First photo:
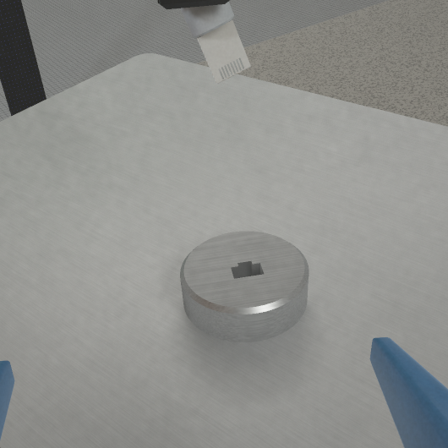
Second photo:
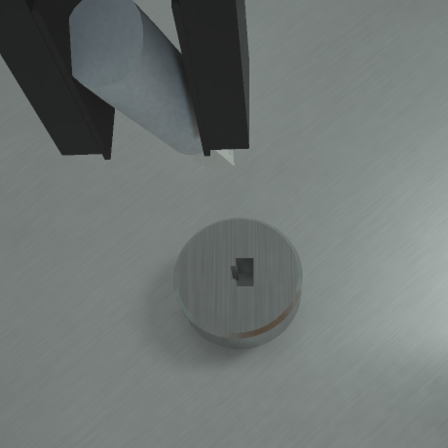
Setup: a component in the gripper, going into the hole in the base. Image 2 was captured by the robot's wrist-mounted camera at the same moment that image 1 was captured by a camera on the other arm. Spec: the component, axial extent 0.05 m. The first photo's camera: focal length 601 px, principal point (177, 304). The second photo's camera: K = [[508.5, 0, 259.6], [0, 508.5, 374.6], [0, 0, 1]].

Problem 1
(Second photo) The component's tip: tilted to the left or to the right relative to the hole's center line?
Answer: right
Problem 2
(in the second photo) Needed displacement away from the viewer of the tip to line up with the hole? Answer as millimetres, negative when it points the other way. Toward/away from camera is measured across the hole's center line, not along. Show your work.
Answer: The second photo: tip at (220, 144), hole at (244, 272)
The first photo: tip at (232, 74), hole at (247, 270)
Let g be the gap along the axis, d the offset away from the second photo's camera, and s the offset to the right in the second photo
s ≈ -0.3 mm
In the second photo it looks 31.7 mm out along the axis: 0.42 g + 0.91 d = 31.7
In the first photo it looks 62.6 mm out along the axis: 0.77 g + 0.22 d - 0.6 s = 62.6
Solving: g = 81.9 mm, d = -3.0 mm
=> 3.0
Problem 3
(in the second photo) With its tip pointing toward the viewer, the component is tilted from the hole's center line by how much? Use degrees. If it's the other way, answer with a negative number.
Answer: -16
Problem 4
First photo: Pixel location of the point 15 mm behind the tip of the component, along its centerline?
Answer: (213, 27)
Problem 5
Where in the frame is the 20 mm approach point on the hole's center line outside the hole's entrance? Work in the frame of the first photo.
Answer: (246, 231)
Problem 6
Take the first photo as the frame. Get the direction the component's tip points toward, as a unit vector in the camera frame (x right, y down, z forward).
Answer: [0.43, 0.79, 0.44]
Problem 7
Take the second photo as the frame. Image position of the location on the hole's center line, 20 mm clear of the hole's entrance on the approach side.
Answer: (240, 249)
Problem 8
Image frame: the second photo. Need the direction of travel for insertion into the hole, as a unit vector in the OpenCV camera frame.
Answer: [0.04, 0.22, 0.97]
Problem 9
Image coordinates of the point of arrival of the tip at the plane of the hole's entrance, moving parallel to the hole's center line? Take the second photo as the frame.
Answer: (244, 278)
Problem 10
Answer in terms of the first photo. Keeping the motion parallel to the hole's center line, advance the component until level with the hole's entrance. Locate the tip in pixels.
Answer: (240, 272)
